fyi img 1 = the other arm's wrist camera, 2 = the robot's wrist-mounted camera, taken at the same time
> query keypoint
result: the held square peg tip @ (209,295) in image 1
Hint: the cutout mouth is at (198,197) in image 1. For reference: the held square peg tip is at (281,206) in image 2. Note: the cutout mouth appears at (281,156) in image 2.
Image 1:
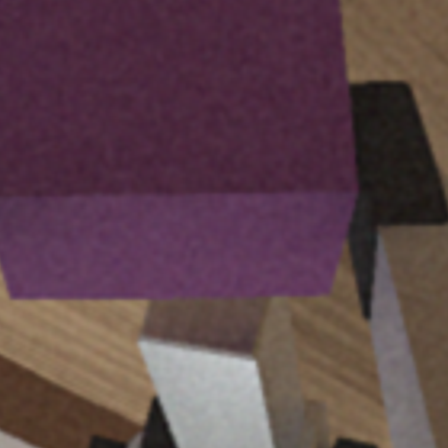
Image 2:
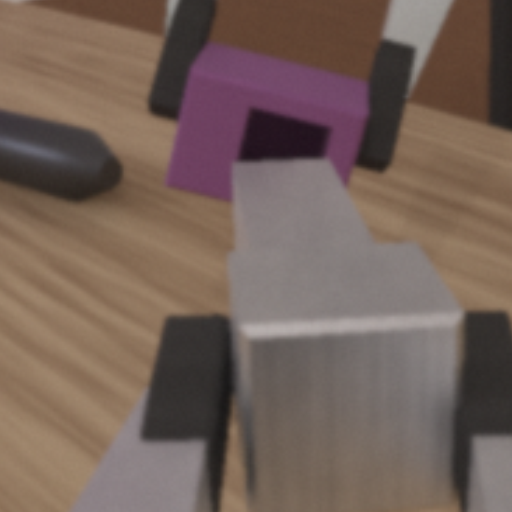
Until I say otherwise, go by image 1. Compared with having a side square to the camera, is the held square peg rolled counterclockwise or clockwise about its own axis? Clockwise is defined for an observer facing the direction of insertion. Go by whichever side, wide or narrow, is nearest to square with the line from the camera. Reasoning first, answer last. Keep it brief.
Across its tip, its midline runs from (156,286) to (264,304)
Square to the camera, that would run from (155,308) to (264,281)
So it's rolled about 26° counterclockwise
So: counterclockwise
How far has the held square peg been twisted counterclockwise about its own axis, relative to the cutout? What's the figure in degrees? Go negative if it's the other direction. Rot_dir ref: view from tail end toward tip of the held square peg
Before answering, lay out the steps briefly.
Across its tip, its midline runs from (156,286) to (264,304)
Matched to the cutout, that would run from (154,299) to (265,290)
So it's rolled about 15° counterclockwise
So: 15
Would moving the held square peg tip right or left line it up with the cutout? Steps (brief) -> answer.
Tip at (209,295), cutout at (198,197)
Gap along the axis ≈ 29.7 mm
Pushed straight in, it lands at (215,201)
Its miss has a component of 16.7 px right
Scale that way ≈ 8.5 px/mm
Offset = 16.7 / 8.5 = 2.0 mm
So: left
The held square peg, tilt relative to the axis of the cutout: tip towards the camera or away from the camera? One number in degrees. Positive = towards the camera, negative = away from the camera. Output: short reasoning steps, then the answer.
Tip at (209,295)
50 mm back along its center line: (243,428)
If it were straight, that would be at (203,402)
The difference has a component of 25.7 px towards the camera
At about 5.56 px/mm, that's 25.7 / 5.56 = 4.6 mm
Its tail end leans asin(4.6 / 50) = 5° that way, so its tip points away from the camera
So: -5
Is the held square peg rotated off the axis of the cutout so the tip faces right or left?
left
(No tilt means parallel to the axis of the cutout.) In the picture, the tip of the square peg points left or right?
left
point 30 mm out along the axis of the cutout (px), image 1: (195,293)
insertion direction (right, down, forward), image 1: [0.02, -0.52, -0.85]
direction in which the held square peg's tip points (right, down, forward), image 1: [-0.12, -0.60, -0.79]
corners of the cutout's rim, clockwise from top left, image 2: (249,106), (333,127), (311,206), (230,185)
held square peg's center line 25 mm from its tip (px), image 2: (295,249)
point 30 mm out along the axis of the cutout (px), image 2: (269,206)
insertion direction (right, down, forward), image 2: [0.00, -0.40, 0.92]
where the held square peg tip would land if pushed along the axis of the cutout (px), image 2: (291,156)
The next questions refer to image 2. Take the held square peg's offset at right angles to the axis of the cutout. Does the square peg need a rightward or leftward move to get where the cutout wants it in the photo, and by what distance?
Leftward, 1.9 mm
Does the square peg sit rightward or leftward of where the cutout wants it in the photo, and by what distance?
Rightward, 1.9 mm
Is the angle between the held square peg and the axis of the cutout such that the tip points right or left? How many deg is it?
8° left
